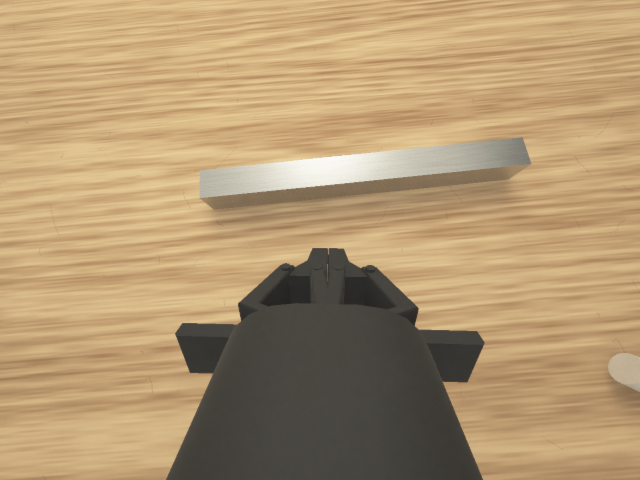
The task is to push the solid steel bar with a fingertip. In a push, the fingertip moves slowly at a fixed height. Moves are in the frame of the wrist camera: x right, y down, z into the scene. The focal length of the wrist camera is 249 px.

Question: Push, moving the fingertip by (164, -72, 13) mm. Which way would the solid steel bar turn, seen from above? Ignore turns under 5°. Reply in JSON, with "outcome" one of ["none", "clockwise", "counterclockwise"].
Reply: {"outcome": "none"}

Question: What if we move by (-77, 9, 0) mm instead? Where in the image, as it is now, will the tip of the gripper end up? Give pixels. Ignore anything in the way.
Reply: (197, 280)

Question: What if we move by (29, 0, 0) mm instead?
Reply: (377, 265)
